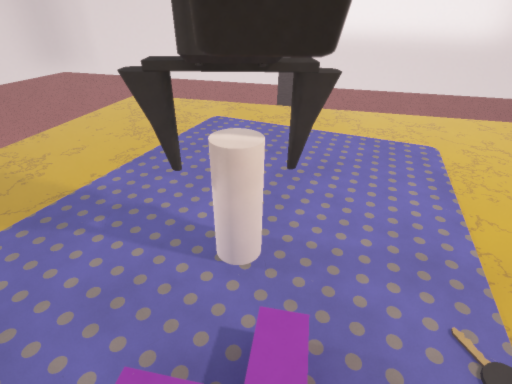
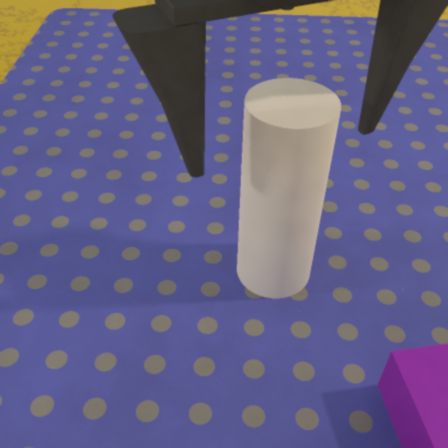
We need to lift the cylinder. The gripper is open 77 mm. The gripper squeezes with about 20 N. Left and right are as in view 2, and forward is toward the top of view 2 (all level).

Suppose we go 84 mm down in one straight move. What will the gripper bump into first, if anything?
The cylinder
